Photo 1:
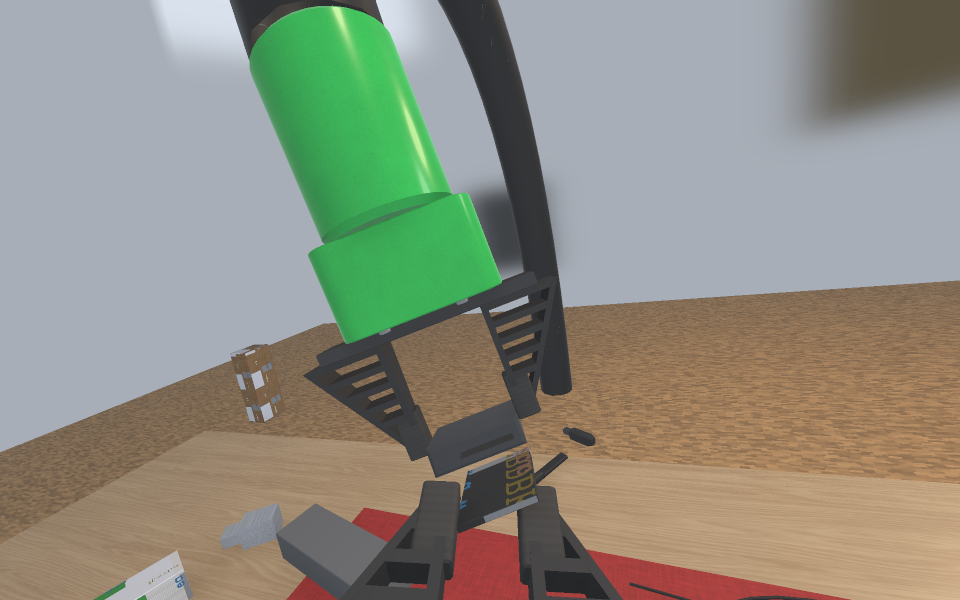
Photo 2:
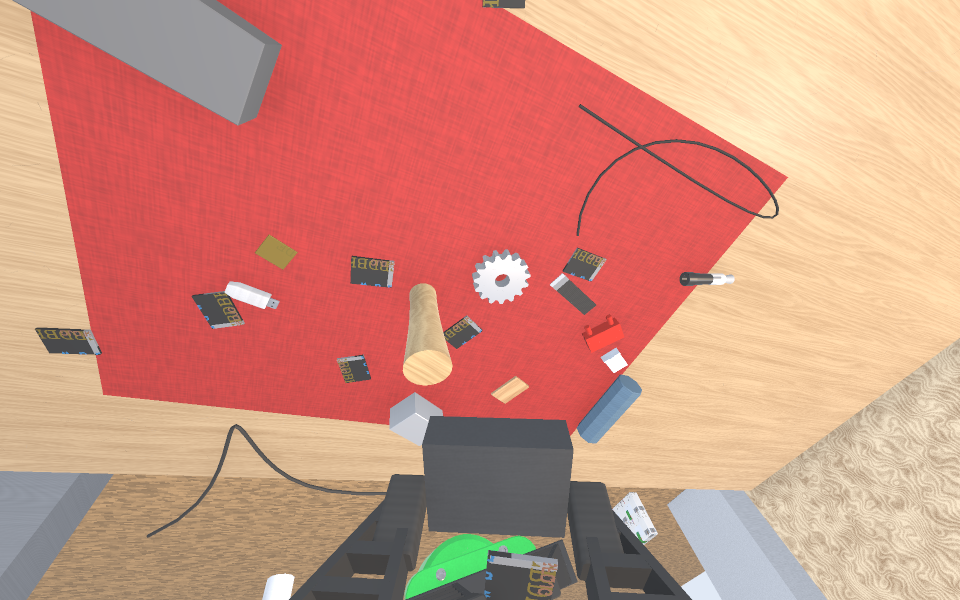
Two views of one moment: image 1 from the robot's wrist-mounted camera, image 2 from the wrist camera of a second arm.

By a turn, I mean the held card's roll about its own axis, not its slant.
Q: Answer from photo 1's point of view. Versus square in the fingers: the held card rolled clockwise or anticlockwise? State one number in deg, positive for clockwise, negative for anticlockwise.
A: -25.3
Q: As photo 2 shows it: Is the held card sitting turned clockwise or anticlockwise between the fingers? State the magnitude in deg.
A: Clockwise, 25.3°
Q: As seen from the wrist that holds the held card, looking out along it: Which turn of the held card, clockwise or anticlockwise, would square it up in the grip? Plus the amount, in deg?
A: Clockwise, 25.3°
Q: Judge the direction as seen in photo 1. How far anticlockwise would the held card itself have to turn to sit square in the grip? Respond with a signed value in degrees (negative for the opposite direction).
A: -25.3
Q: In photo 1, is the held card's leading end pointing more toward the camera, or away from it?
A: Away
